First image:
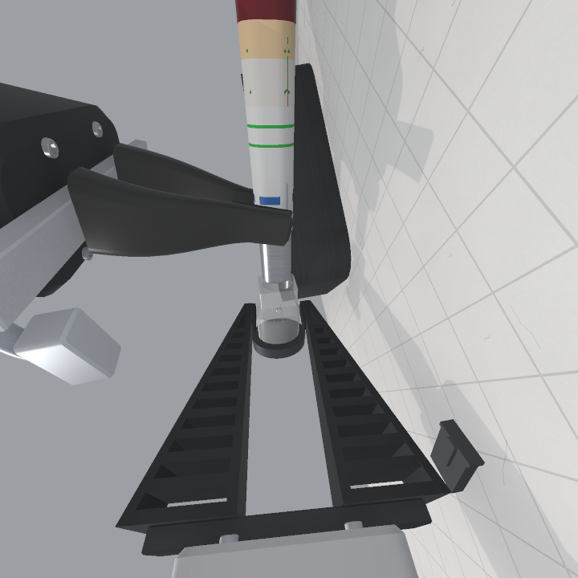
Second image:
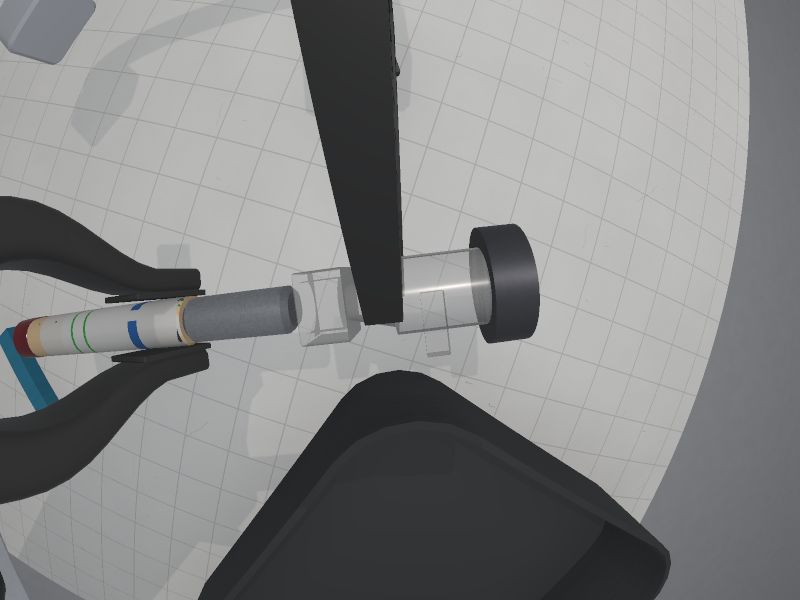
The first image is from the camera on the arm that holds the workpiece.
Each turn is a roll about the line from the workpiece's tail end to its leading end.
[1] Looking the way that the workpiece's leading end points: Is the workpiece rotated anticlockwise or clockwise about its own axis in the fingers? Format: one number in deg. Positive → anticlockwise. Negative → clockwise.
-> -5
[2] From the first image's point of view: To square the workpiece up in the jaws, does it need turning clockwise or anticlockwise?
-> Clockwise
